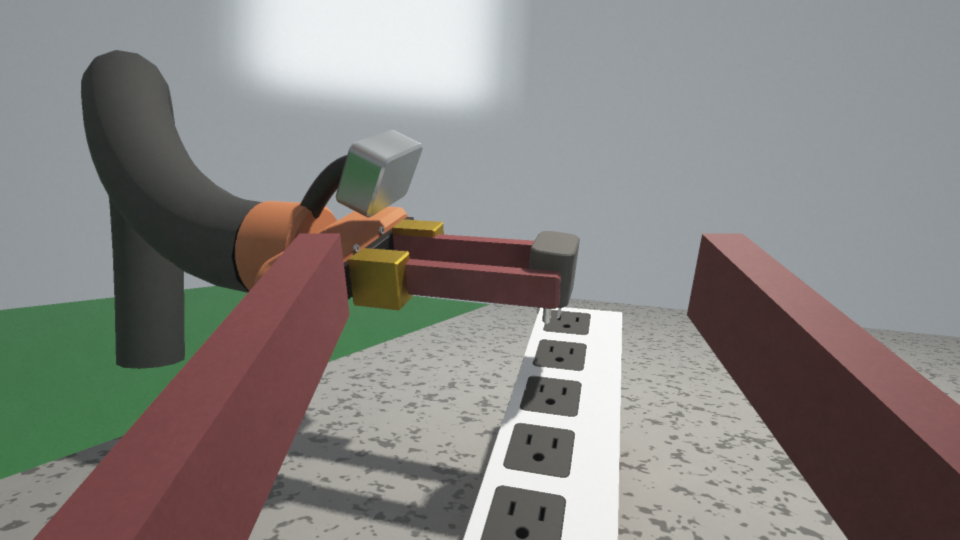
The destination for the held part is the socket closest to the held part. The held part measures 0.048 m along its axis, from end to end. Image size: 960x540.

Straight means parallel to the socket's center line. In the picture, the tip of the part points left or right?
left
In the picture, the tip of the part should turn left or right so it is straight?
right
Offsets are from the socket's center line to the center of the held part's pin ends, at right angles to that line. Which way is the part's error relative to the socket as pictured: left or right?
Left
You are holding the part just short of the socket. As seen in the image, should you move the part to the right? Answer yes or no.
Yes
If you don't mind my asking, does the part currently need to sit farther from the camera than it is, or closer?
farther
